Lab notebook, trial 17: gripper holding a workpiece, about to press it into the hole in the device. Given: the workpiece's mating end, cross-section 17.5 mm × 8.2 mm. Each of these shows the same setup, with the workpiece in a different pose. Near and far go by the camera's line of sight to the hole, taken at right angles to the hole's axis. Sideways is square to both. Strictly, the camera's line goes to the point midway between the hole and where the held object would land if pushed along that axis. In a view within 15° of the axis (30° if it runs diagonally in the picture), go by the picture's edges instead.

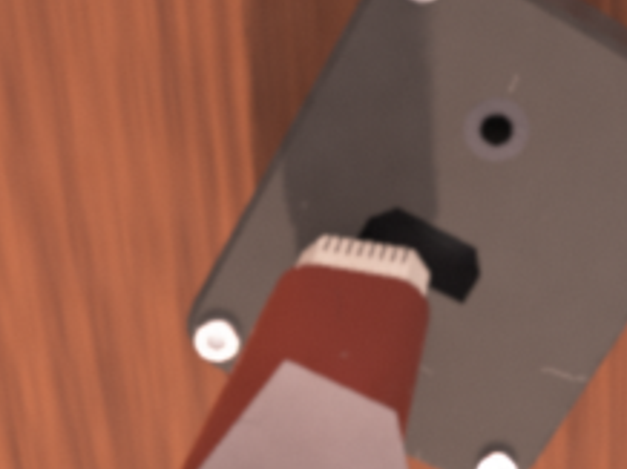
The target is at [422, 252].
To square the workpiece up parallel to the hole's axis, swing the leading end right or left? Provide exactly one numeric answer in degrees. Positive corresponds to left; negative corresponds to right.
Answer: 2.7

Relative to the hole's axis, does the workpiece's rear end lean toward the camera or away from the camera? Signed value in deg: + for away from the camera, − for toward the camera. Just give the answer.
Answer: 8.0

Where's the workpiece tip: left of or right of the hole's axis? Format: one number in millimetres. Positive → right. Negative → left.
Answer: -7.2

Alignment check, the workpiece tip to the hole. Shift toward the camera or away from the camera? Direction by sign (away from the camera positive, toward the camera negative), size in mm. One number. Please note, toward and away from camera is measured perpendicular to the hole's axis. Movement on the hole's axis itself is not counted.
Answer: -3.3

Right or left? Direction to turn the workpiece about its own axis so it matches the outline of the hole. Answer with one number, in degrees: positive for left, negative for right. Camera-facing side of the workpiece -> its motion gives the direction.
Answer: -20.5

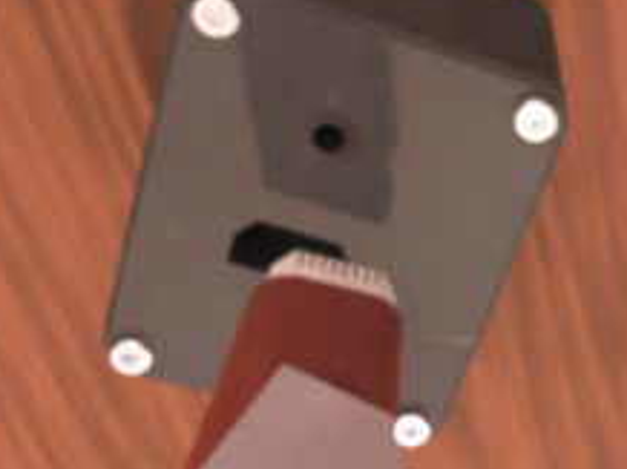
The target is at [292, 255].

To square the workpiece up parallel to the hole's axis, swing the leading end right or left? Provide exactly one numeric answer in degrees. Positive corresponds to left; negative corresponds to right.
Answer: -2.1

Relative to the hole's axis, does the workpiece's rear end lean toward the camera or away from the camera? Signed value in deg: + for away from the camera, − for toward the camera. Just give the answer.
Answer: -6.1

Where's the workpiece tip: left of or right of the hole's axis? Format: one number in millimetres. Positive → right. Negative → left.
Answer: 6.9

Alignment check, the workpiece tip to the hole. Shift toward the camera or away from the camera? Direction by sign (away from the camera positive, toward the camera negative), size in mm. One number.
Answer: 4.2

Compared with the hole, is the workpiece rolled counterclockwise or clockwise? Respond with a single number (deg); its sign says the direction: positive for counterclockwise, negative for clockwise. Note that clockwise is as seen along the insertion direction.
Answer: 0.7

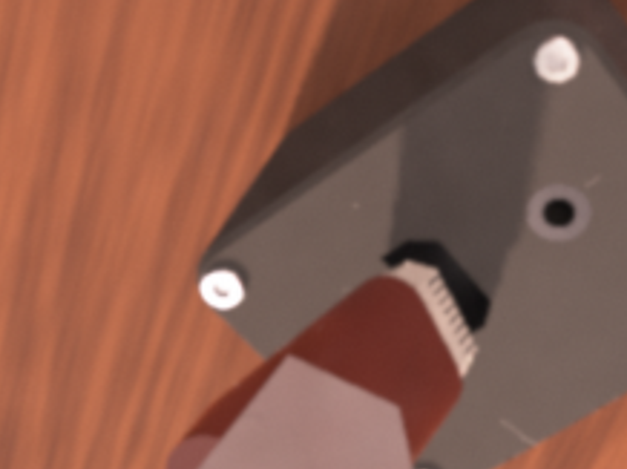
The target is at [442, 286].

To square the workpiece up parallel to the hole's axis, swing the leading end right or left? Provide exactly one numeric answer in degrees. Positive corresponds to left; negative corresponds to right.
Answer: 16.4

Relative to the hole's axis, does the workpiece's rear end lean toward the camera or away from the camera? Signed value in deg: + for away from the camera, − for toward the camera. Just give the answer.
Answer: -7.7

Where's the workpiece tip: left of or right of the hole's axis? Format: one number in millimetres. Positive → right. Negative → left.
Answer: -0.5

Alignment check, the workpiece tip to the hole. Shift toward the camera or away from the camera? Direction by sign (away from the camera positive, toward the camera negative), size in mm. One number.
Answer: -2.1

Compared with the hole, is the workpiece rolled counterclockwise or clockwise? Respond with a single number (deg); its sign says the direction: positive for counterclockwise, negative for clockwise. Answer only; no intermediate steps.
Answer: -6.4

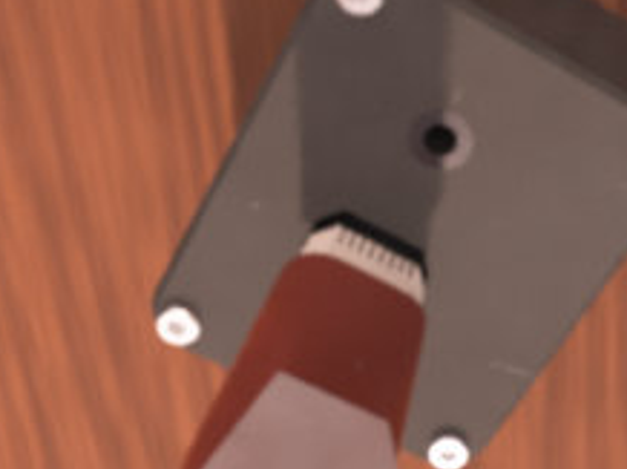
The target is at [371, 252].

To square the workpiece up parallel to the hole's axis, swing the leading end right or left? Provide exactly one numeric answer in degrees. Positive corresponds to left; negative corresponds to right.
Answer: 0.0

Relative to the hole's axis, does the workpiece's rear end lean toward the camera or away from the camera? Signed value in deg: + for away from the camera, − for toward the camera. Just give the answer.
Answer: 0.0

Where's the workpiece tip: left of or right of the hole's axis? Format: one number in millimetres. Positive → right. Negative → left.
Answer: 0.0

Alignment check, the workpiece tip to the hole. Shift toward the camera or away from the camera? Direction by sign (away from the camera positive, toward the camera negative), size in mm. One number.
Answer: 0.0

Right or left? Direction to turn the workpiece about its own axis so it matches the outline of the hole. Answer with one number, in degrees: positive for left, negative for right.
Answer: 0.0

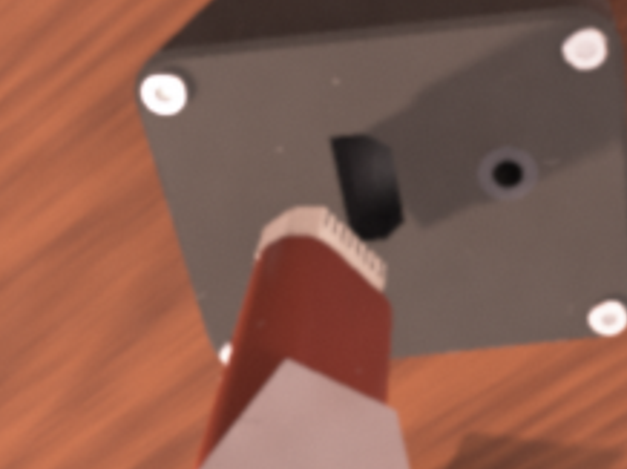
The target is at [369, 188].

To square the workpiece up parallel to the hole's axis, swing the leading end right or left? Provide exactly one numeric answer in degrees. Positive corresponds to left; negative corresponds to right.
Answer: -4.9

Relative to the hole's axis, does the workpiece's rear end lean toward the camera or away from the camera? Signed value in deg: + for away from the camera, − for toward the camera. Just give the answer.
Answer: 1.1

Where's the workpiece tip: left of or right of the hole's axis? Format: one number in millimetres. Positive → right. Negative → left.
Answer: -2.2

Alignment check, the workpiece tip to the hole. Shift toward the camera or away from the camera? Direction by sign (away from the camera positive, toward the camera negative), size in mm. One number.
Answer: -4.5

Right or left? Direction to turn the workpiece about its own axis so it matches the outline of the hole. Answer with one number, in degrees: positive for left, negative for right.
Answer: -30.6

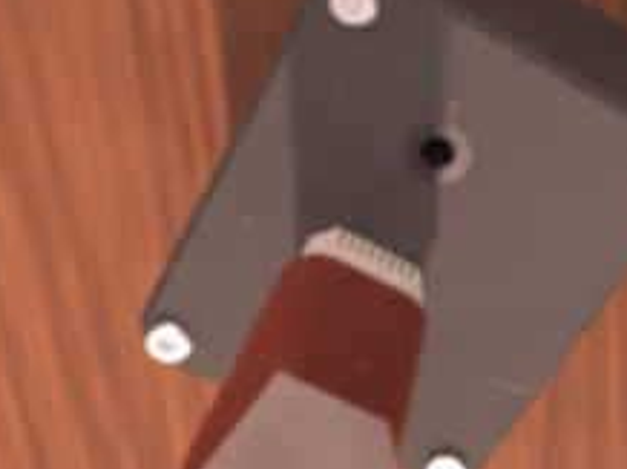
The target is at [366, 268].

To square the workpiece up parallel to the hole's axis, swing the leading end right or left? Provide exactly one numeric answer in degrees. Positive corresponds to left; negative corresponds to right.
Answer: 0.1

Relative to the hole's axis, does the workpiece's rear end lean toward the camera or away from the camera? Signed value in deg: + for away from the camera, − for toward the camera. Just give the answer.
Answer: -0.2

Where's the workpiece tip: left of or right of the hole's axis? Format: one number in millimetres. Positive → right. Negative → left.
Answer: 0.0

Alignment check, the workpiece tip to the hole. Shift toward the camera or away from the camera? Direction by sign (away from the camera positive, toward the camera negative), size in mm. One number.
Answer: 0.0

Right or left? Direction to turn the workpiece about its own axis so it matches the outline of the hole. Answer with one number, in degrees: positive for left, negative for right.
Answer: 0.0

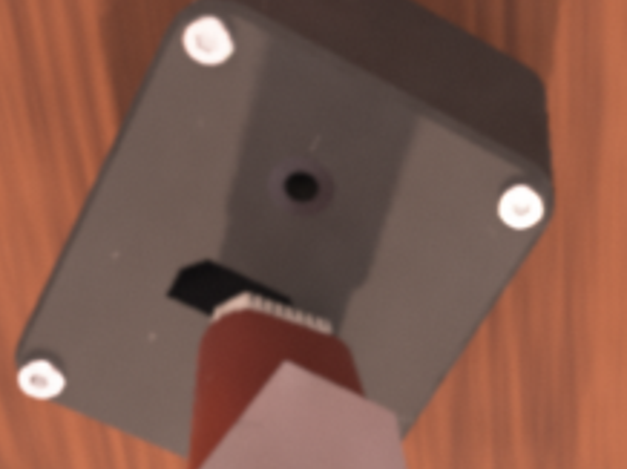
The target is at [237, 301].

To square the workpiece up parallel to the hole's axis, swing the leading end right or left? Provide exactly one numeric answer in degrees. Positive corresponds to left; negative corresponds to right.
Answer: -9.9

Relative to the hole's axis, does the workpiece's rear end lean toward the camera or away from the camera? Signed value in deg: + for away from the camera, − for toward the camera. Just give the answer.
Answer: -18.3

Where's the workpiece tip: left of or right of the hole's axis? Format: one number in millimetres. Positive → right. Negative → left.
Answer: 6.7

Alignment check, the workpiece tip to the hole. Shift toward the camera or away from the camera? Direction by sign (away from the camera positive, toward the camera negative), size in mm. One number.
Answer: -0.5

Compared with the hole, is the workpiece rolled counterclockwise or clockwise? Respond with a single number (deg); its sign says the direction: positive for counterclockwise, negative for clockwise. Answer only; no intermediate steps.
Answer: 2.2

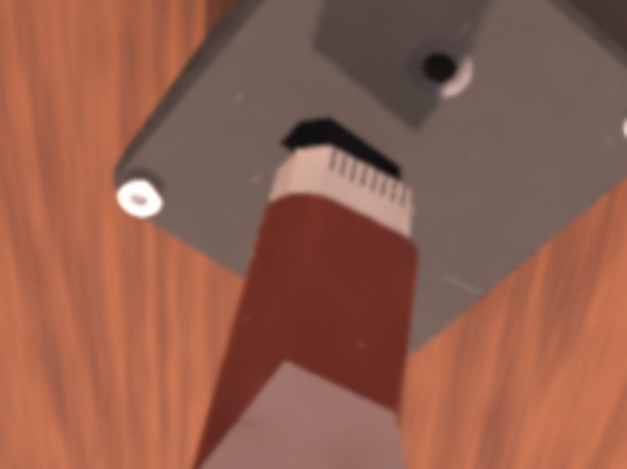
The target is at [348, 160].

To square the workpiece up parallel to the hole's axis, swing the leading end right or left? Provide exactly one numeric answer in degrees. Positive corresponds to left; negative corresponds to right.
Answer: -4.5

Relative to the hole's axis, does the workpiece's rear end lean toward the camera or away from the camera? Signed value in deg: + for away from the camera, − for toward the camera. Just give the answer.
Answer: 10.8

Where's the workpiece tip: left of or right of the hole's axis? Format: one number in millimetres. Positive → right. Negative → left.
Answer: 1.6

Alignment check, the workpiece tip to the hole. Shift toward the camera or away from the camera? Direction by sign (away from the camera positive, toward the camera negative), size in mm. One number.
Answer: 5.3

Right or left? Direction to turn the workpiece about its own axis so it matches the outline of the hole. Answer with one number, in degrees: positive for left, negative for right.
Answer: -2.1
